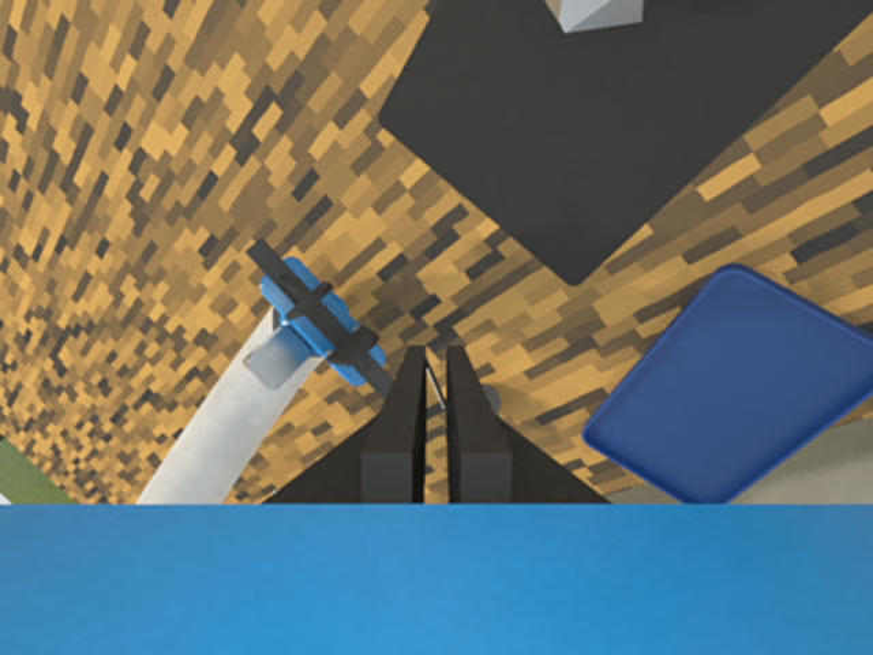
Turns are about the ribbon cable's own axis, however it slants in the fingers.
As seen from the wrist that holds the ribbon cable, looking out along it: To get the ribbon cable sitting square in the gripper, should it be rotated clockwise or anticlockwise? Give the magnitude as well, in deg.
Clockwise, 23°
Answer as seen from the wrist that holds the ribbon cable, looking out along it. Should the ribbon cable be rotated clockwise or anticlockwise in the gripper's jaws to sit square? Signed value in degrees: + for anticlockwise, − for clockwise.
-23
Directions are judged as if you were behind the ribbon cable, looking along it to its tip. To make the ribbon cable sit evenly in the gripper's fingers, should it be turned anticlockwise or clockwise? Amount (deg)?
Clockwise, 23°
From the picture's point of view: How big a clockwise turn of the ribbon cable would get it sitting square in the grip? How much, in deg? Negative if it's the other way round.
23
